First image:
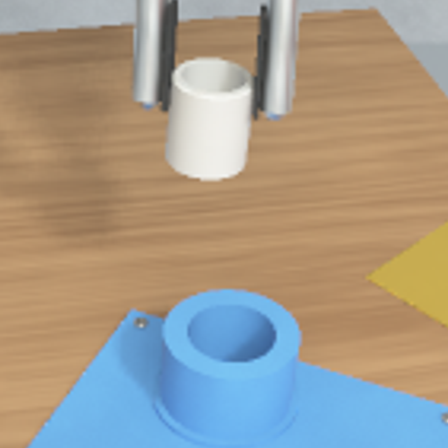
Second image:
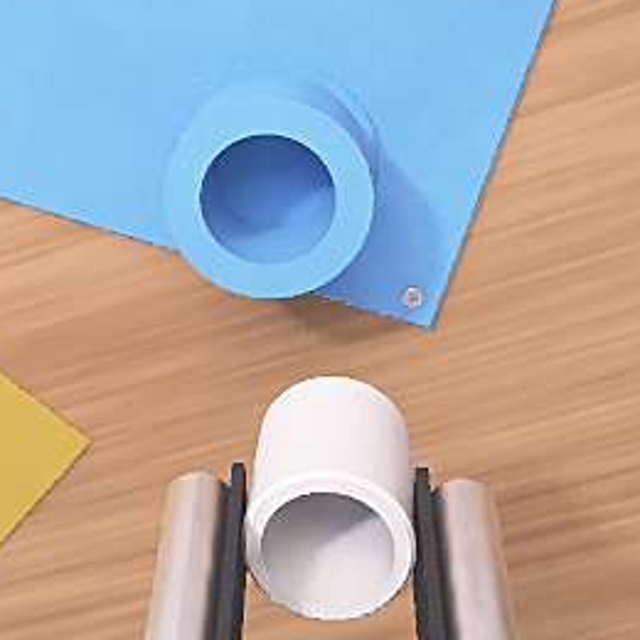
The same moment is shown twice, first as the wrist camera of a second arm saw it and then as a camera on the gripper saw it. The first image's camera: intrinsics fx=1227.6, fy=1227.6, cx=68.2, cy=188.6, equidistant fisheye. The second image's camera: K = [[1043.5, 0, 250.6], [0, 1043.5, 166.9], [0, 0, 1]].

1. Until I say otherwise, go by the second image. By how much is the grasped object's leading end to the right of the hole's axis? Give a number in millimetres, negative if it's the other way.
12

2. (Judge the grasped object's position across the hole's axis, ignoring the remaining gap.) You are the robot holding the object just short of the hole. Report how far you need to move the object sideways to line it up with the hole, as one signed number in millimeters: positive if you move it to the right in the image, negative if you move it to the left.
-12 mm

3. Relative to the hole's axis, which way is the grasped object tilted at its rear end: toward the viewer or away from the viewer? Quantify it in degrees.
1° away

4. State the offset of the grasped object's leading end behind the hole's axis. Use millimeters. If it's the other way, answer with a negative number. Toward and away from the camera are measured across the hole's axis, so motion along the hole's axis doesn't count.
22

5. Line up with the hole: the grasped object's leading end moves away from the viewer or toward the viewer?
Toward

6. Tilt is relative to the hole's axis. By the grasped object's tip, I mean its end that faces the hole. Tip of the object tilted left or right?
Right

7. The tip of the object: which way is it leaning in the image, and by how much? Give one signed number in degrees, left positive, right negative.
-2°
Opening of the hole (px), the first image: (232, 332)
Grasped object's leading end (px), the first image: (205, 157)
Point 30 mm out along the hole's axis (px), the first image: (240, 235)
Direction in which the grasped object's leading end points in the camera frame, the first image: [-0.03, 0.83, 0.55]
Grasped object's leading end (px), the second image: (334, 443)
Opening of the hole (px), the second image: (267, 200)
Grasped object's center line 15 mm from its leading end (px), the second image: (330, 510)
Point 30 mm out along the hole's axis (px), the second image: (256, 267)
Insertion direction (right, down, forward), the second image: [0.07, -0.27, 0.96]
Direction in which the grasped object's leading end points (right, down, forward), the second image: [0.11, -0.28, 0.95]
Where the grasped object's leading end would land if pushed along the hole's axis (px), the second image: (332, 330)
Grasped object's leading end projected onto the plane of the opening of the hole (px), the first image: (198, 273)

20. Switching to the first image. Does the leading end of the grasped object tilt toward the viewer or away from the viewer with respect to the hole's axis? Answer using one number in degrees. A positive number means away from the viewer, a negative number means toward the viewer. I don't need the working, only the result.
-1

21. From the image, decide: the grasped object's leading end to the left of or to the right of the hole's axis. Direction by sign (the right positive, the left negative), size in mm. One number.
-10

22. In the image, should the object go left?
No
